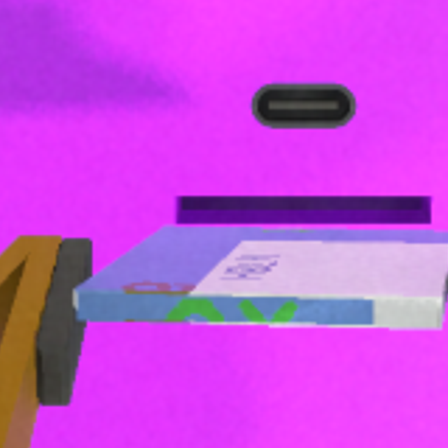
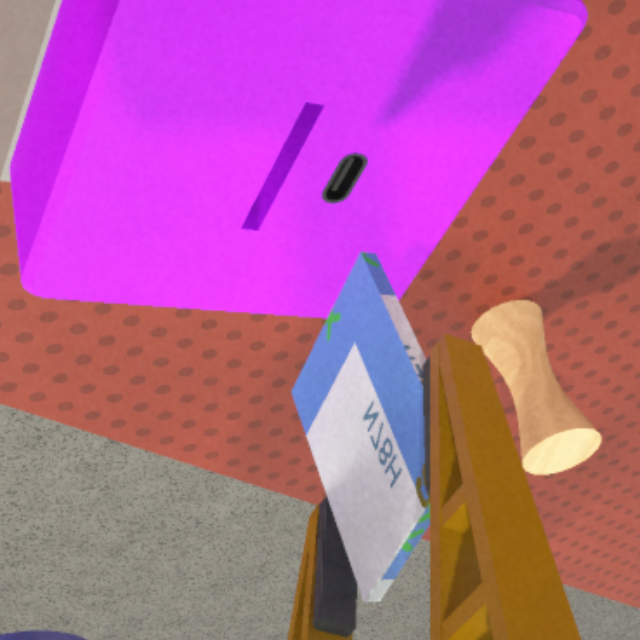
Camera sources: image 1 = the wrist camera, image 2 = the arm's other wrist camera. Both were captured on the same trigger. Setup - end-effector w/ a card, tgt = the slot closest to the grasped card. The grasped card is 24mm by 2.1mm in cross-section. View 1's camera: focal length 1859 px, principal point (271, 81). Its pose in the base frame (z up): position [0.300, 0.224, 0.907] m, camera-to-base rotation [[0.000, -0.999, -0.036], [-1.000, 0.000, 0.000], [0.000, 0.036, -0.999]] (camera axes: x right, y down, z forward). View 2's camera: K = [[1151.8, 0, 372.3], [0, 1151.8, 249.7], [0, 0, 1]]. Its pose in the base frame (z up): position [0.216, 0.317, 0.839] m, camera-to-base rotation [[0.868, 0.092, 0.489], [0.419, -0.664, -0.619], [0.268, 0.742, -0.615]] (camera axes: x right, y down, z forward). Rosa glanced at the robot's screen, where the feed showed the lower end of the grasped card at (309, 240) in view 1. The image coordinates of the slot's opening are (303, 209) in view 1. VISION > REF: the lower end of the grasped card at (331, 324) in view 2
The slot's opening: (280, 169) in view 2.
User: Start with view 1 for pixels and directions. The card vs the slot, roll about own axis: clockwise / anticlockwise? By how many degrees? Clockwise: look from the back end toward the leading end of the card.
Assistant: 0°
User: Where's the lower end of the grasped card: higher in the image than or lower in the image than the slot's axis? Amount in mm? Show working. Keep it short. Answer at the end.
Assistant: Leading end at (309, 240), slot at (303, 209)
Gap along the axis ≈ 27.4 mm
Pushed straight in, it lands at (303, 206)
Its miss has a component of 3.6 px toward the top of the picture
Scale that way ≈ 10.34 px/mm
Offset = 3.6 / 10.34 = 0.3 mm
Final answer: 0.3 mm higher
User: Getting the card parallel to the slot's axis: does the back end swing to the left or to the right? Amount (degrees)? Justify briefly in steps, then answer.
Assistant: Leading end at (309, 240)
30 mm back along its center line: (259, 304)
If it were straight, that would be at (319, 296)
The difference has a component of 59.7 px to the left
At about 15.25 px/mm, that's 59.7 / 15.25 = 3.9 mm
Its back end leans asin(3.9 / 30) = 7° that way, so its leading end points to the right
Final answer: 7° right
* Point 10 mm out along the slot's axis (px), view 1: (305, 221)
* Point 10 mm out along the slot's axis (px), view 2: (297, 222)
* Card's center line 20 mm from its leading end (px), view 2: (380, 447)
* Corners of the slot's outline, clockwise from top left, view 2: (305, 102), (324, 105), (258, 230), (240, 228)
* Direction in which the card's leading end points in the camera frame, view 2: [-0.30, -0.65, 0.70]
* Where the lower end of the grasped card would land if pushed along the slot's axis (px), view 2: (282, 170)
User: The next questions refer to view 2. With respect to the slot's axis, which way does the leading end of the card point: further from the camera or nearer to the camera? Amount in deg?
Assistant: 7° further
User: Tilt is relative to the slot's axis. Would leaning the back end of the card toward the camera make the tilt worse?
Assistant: Yes
